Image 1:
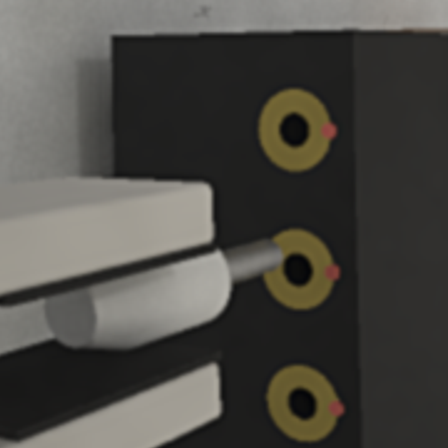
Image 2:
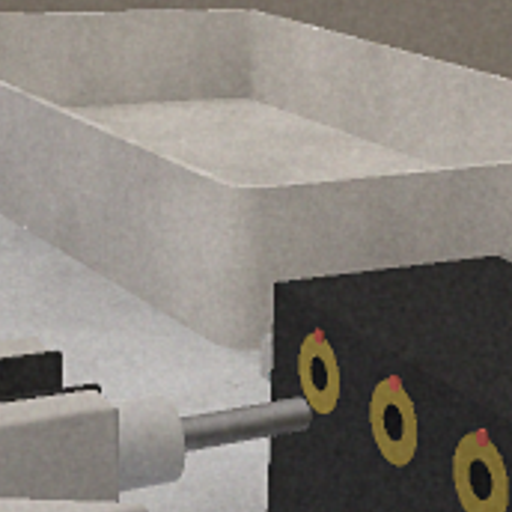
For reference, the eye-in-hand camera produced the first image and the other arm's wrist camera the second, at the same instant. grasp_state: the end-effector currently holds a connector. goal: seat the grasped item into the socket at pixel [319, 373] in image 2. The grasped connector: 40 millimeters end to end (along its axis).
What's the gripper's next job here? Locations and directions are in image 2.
Shift the connector 4.6 mm toward the top of the picture and 14.3 mm further from the camera. Then push it straight in.

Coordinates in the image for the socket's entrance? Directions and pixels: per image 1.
[294, 130]

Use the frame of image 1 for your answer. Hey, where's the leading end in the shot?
[270, 254]

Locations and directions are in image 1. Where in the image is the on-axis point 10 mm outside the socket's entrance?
[256, 134]

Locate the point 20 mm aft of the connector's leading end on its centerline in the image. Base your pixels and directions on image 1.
[181, 281]

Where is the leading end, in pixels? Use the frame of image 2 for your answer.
[306, 412]

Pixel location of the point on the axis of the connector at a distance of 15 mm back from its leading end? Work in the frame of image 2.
[190, 433]

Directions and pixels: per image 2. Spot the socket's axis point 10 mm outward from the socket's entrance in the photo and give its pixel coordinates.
[250, 384]

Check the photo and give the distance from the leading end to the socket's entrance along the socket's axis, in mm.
10.1 mm

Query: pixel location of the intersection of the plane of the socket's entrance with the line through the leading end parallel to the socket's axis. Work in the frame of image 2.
[378, 399]

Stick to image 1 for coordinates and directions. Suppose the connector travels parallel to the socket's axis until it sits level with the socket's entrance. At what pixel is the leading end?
[308, 243]
